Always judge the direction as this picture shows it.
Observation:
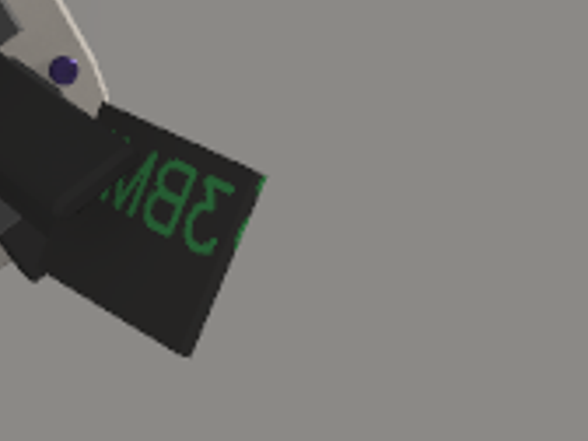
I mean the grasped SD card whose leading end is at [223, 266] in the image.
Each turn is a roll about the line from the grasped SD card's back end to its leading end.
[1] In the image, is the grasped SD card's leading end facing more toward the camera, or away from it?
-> toward

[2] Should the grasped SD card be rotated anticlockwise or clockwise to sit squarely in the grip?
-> clockwise
